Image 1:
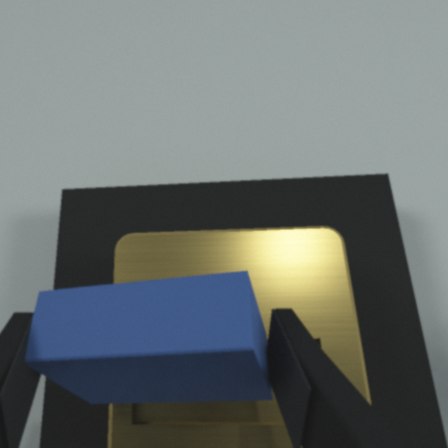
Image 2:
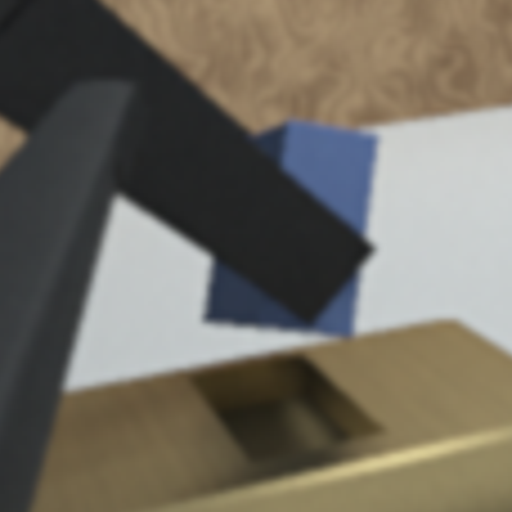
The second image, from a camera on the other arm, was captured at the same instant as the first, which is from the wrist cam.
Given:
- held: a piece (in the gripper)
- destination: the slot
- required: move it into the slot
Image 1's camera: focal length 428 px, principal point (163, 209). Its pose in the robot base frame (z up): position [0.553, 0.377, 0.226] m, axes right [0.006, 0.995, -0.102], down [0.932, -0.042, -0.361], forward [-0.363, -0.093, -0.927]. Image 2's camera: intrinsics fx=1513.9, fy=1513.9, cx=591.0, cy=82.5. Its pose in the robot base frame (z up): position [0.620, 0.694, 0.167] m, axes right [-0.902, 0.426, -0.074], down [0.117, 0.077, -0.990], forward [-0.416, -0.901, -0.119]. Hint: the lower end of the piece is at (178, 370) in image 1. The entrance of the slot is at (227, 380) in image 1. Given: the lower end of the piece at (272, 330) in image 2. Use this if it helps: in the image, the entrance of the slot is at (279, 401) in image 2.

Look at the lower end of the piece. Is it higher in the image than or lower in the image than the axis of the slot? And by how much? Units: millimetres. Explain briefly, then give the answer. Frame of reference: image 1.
Leading end at (178, 370), slot at (227, 380)
Gap along the axis ≈ 11.2 mm
Pushed straight in, it lands at (180, 370)
Its miss has a component of 10.3 px up in the image
Scale that way ≈ 3.12 px/mm
Offset = 10.3 / 3.12 = 3.3 mm
So: 3.3 mm higher
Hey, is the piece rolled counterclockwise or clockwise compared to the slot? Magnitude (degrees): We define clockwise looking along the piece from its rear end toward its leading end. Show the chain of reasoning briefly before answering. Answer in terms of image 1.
Across its leading end, its midline runs from (97, 373) to (268, 366)
Matched to the slot, that would run from (97, 373) to (268, 366)
So it's rolled about 0°
So: 0 deg
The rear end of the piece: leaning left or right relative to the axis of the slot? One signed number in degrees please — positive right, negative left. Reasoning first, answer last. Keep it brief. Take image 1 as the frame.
Leading end at (178, 370)
30 mm back along its center line: (148, 335)
If it were straight, that would be at (170, 368)
The difference has a component of 22.3 px left
At about 3.76 px/mm, that's 22.3 / 3.76 = 5.9 mm
Its rear end leans asin(5.9 / 30) = 11° that way, so its leading end points right
So: -11
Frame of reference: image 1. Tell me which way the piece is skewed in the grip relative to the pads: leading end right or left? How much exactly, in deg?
19 deg right
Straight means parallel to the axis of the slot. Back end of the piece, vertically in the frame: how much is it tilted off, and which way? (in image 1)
16°, up
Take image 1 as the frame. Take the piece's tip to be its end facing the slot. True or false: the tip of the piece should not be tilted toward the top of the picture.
False
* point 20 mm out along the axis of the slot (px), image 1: (229, 381)
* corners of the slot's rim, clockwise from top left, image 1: (133, 340), (320, 338), (332, 425), (131, 424)
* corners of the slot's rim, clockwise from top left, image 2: (186, 375), (303, 352), (388, 432), (250, 462)
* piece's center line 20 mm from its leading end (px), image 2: (285, 240)
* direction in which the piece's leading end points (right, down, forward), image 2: [-0.10, 0.98, -0.18]
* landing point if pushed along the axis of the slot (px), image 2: (277, 379)
